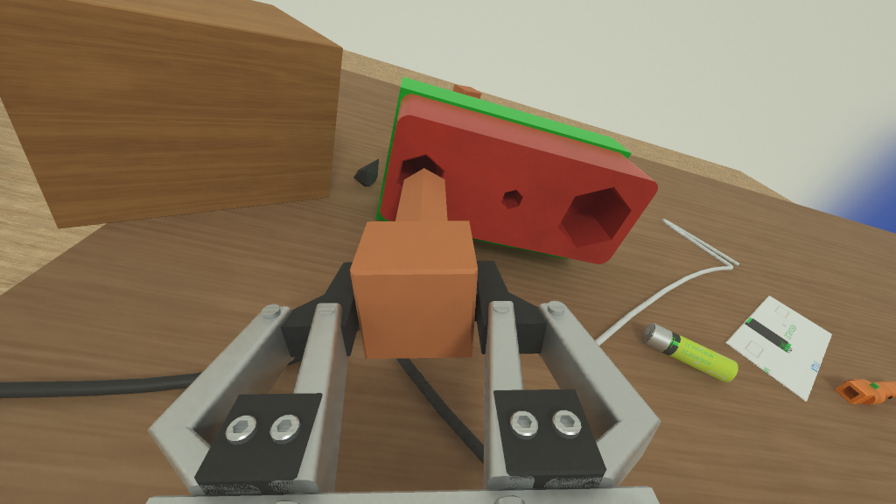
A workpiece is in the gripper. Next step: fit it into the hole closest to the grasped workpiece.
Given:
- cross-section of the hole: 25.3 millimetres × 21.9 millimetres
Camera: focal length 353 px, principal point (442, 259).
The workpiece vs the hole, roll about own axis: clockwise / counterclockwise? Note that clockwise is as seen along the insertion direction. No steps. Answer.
counterclockwise
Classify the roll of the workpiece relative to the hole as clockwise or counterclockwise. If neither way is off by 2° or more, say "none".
counterclockwise
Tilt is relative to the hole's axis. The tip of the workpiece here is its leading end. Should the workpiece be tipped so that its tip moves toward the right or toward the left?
Its tip should move toward the left.
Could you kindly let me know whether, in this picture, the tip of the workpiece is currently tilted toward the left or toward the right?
The tip is tilted toward the right.
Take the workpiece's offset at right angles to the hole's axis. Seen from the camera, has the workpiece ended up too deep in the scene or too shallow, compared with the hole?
Too deep
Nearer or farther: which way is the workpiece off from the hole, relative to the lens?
Farther
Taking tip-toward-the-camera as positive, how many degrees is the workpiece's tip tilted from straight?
-4.8 degrees
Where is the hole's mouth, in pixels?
(420, 178)
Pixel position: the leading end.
(424, 190)
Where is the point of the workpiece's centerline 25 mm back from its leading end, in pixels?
(423, 210)
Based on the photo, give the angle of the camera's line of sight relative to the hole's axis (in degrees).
24.4
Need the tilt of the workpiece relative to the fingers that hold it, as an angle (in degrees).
0.0
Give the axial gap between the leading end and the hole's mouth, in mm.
5.0
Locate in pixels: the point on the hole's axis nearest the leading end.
(420, 182)
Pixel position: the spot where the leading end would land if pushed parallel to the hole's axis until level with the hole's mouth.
(424, 186)
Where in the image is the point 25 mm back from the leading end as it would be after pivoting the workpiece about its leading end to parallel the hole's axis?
(425, 214)
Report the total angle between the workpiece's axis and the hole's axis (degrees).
5.0
